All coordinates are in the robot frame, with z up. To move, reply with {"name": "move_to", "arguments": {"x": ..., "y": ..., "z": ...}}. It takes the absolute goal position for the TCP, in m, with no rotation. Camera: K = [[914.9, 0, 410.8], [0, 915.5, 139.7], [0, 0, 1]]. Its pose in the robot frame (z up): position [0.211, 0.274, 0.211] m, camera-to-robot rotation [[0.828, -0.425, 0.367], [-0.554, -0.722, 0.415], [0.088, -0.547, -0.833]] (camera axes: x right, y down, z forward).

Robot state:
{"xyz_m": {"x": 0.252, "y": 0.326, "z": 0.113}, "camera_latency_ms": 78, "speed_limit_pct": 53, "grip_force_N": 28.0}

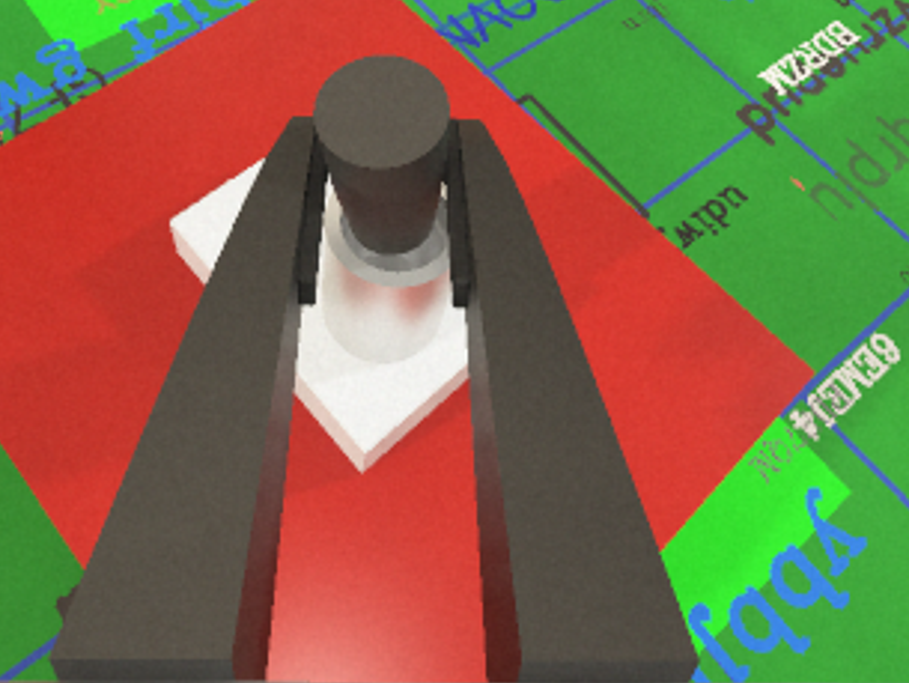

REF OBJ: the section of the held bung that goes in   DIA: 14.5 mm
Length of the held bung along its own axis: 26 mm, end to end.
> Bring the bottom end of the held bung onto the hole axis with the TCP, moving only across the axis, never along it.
{"name": "move_to", "arguments": {"x": 0.252, "y": 0.325, "z": 0.113}}
